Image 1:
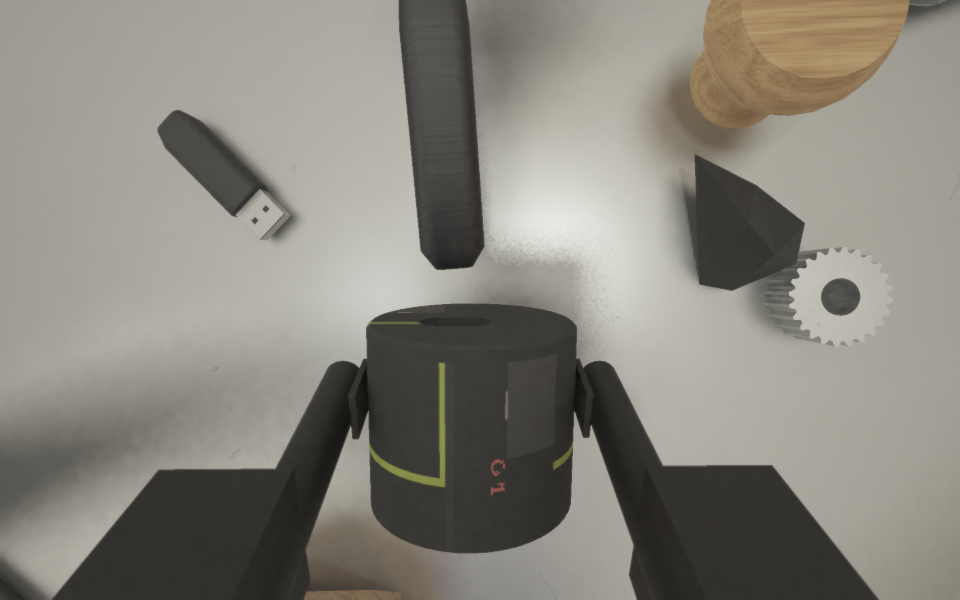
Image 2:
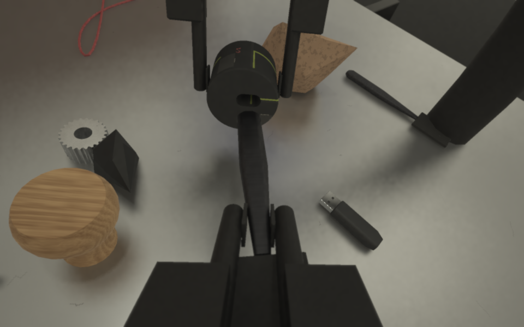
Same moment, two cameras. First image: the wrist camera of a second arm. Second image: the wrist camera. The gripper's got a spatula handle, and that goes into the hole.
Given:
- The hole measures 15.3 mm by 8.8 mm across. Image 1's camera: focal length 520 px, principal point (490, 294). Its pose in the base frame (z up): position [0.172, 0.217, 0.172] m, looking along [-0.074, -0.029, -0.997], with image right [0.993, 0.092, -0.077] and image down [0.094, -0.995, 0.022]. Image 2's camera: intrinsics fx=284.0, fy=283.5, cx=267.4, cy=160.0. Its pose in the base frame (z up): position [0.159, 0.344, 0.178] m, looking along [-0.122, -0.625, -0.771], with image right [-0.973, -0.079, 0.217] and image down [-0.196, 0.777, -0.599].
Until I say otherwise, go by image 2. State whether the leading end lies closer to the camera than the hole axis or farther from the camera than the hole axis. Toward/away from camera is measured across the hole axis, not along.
Farther

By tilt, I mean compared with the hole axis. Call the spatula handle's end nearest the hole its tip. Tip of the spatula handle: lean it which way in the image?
Right

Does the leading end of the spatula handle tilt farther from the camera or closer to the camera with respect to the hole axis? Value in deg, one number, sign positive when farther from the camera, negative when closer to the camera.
4

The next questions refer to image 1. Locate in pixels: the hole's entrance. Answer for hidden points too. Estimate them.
(455, 321)

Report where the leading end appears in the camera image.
(454, 267)

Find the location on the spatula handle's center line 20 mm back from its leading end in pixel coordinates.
(446, 170)

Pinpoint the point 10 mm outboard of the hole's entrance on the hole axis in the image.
(455, 274)

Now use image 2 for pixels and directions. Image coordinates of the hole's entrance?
(248, 100)

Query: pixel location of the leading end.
(248, 114)

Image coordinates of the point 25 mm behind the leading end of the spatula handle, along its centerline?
(250, 139)

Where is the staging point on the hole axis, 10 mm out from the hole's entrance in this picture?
(248, 110)

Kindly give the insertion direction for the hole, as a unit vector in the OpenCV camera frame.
[-0.02, -0.70, 0.71]

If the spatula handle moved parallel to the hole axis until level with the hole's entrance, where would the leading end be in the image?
(248, 103)

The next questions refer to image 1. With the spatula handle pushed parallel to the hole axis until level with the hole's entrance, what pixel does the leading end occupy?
(454, 319)

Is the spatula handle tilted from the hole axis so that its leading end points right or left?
Right

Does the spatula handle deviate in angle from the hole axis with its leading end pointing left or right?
Right
